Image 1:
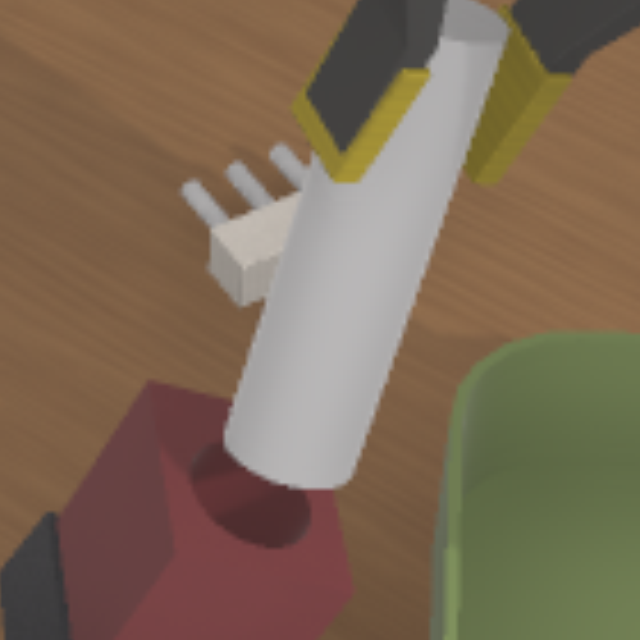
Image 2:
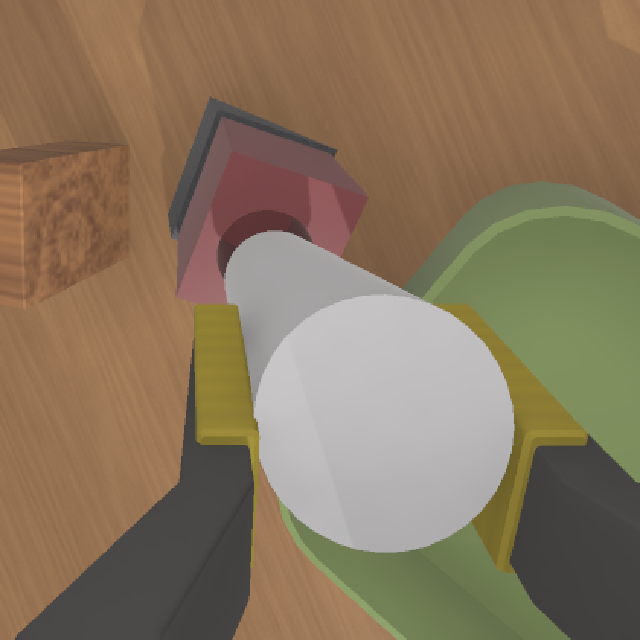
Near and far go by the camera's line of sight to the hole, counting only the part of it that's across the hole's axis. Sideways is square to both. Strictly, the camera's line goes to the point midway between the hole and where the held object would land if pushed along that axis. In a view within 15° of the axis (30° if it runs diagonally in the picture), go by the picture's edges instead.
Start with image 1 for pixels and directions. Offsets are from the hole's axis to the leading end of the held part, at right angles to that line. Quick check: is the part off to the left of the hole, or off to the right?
It's off to the right.
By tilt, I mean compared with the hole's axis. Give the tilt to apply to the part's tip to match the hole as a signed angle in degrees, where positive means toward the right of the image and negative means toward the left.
-15.8°
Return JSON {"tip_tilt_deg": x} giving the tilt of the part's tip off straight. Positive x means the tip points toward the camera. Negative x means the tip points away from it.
{"tip_tilt_deg": 10.1}
